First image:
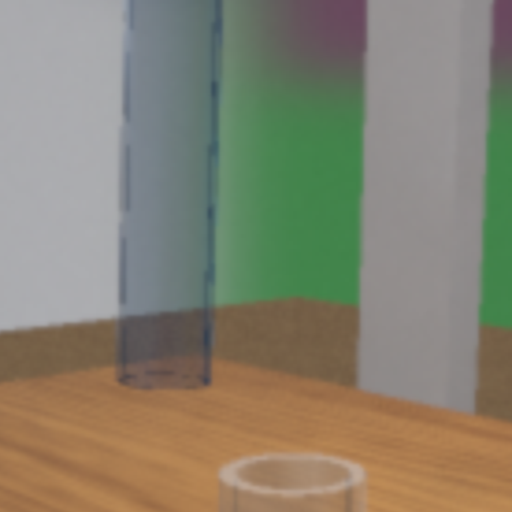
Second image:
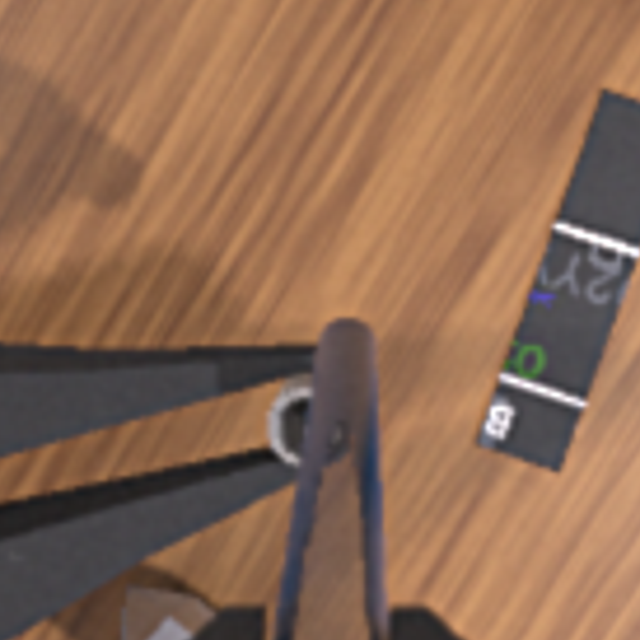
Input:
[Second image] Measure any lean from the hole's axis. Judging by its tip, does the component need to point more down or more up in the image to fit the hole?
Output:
down
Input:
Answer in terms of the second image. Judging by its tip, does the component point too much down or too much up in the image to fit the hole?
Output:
up
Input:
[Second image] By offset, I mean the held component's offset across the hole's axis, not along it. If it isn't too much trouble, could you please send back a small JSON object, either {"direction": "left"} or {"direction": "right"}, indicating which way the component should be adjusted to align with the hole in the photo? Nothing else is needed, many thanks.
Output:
{"direction": "left"}
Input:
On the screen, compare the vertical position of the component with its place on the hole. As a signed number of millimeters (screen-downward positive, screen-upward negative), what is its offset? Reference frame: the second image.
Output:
-17 mm
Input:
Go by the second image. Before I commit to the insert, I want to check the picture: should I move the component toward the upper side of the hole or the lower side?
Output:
Move it toward the lower side in the picture.
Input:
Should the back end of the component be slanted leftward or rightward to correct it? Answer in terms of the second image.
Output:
It should be slanted leftward.
